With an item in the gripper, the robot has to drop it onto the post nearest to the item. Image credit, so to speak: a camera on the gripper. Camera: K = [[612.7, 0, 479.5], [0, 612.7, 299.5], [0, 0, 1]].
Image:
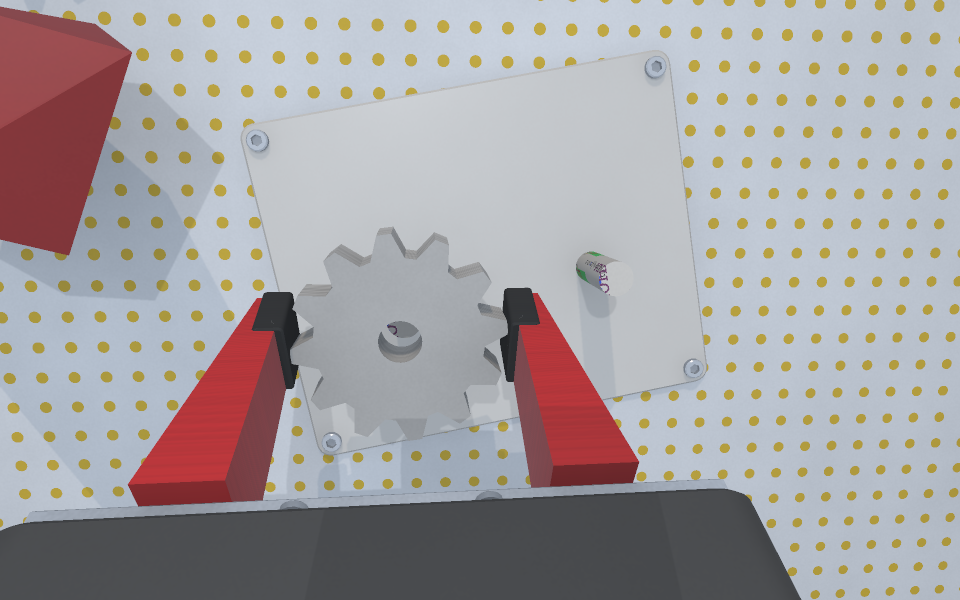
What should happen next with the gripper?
Swing the item's tail end 5 degrees toward the top of the picture, pivoting on its leading end. Then slide it straight on.
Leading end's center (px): (401, 327)
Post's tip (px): (404, 320)
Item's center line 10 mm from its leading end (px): (400, 338)
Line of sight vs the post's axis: 12 degrees
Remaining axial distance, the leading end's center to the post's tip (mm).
Can't tell exactly from nearly end-on: about 0 to 18 mm. A look from the side would settle it.
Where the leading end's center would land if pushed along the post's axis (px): (403, 321)
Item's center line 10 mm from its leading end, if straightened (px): (399, 335)
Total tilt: 5 degrees
